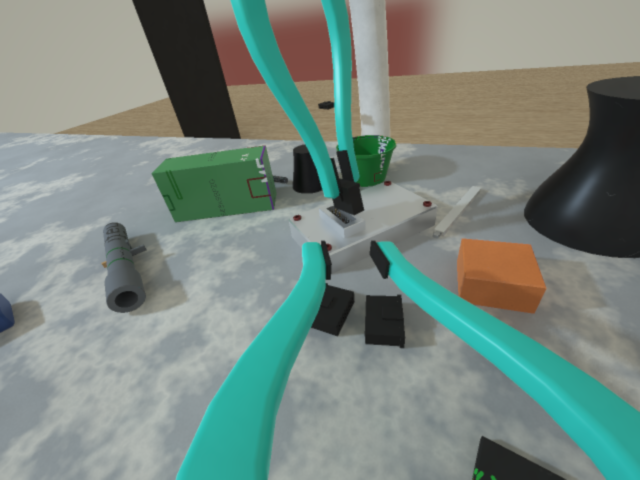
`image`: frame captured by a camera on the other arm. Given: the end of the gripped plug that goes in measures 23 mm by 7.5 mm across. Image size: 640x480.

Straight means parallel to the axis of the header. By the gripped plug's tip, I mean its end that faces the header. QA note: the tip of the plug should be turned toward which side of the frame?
Left
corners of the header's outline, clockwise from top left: [326, 208], [336, 204], [356, 219], [345, 224]
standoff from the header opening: 3.6 mm
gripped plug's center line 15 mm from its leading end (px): [343, 186]

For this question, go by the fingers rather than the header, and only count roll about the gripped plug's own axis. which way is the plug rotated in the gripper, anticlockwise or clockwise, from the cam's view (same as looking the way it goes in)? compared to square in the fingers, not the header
clockwise
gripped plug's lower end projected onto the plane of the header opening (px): [349, 214]
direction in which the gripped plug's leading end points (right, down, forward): [0.27, 0.85, 0.45]
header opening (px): [340, 213]

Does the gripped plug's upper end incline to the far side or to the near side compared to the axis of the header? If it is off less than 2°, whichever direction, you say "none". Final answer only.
far side

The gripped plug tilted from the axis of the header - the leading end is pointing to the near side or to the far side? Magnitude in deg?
near side, 8.4°

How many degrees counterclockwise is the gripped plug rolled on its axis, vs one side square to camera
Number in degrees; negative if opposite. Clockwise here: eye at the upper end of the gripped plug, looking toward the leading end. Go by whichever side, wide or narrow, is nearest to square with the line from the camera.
27.9
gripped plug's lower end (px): [348, 209]

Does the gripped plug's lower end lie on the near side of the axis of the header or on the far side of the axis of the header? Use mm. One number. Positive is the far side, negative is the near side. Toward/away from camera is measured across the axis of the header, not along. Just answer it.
-1.5
